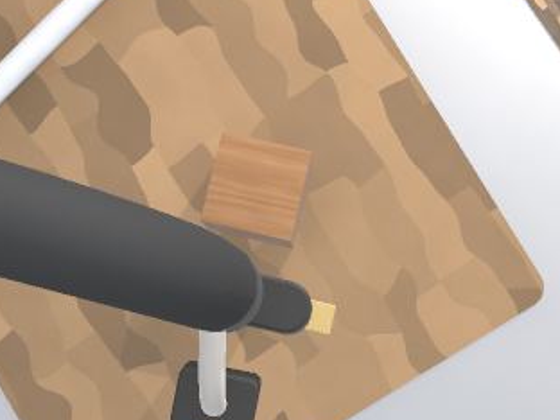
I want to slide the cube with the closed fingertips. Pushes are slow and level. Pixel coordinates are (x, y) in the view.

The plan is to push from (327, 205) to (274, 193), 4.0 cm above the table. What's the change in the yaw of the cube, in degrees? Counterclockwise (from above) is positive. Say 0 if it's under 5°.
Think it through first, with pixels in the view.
In the view, it goes mostly left.
The center of mass is at (258, 191).
The push's line passes through the center of mass.
Pushing left, through the center of mass, slides it with almost no turn.
Answer: 0
